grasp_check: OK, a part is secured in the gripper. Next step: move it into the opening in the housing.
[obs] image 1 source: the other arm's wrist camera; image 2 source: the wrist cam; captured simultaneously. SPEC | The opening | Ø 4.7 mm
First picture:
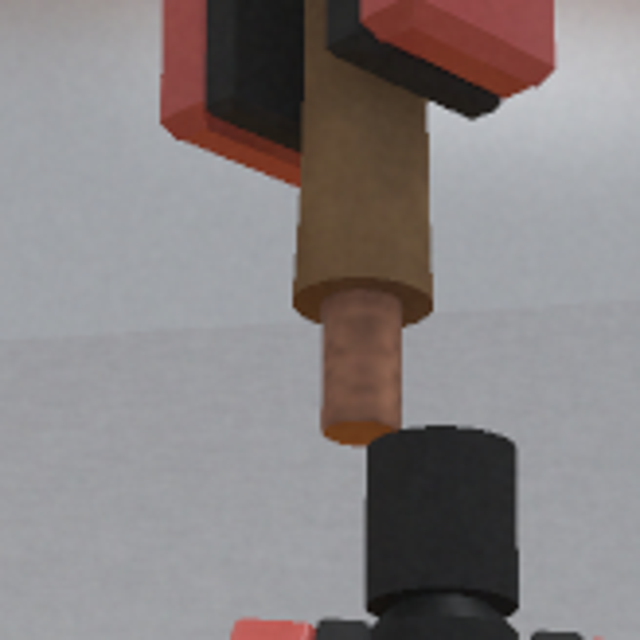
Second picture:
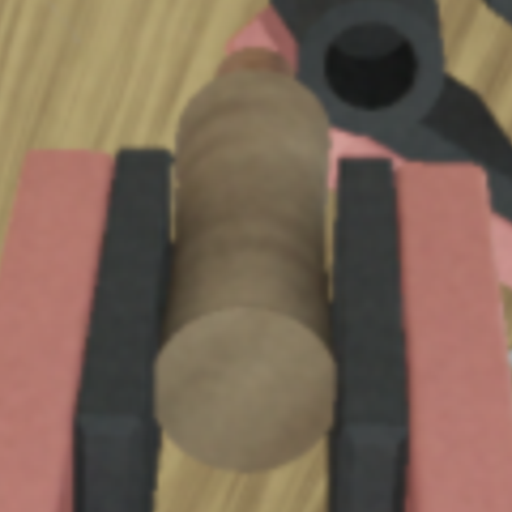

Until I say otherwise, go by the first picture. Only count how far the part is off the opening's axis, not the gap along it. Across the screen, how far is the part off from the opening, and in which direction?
4 mm to the left
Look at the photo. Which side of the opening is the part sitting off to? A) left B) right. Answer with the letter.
A
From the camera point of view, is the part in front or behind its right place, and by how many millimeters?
Behind, 4 mm
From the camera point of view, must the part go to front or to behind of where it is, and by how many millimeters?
To front, 4 mm
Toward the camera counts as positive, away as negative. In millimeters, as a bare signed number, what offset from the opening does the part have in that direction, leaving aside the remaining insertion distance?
-4
